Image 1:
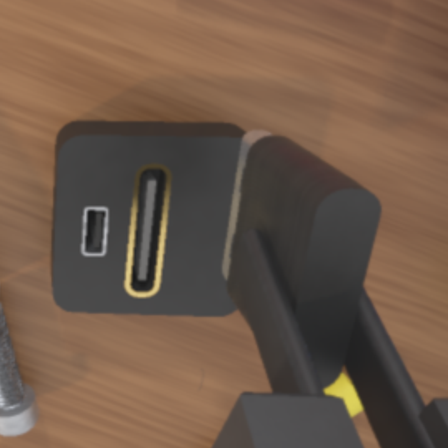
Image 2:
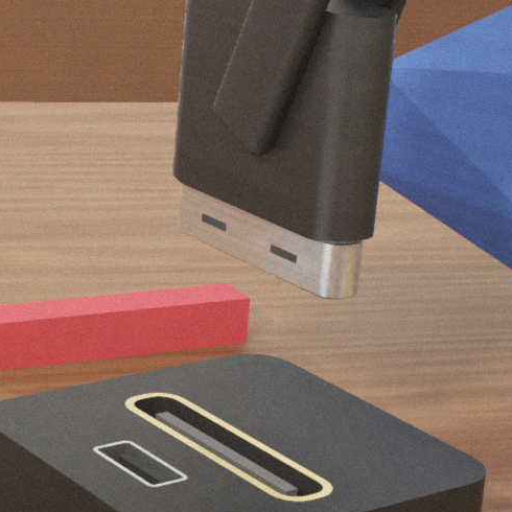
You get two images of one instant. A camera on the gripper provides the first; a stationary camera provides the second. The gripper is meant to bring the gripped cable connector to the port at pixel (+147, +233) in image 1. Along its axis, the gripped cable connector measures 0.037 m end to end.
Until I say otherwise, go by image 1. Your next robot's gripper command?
Move the gripped cable connector 16.3 mm left and 14.9 mm down in the image. Then guide it straight in.
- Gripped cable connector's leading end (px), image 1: (245, 207)
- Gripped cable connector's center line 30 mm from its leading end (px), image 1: (308, 275)
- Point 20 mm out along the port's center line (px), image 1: (164, 270)
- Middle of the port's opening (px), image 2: (224, 444)
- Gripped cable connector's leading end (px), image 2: (263, 260)
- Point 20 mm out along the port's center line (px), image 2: (236, 297)
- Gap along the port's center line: 18.1 mm
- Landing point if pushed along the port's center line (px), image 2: (252, 384)
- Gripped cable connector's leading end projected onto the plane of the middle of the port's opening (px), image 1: (220, 179)

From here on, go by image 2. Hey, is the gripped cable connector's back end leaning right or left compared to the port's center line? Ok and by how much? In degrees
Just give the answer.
0°
